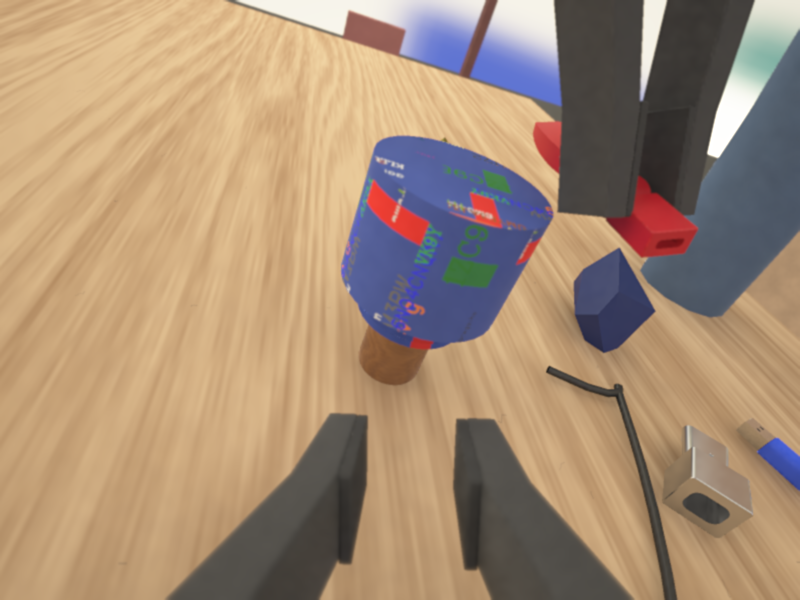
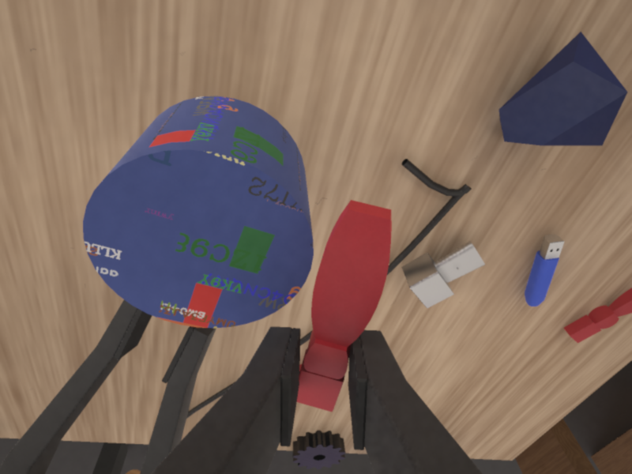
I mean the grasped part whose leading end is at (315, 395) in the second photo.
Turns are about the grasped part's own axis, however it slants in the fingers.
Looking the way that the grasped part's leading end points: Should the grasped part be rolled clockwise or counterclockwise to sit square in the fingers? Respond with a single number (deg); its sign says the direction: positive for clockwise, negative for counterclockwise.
-9
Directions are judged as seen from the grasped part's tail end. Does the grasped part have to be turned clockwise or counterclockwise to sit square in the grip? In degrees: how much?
9° counterclockwise
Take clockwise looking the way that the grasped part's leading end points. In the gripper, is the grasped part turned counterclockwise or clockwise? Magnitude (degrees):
9° clockwise
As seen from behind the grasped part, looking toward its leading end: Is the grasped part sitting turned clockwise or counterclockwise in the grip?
Clockwise
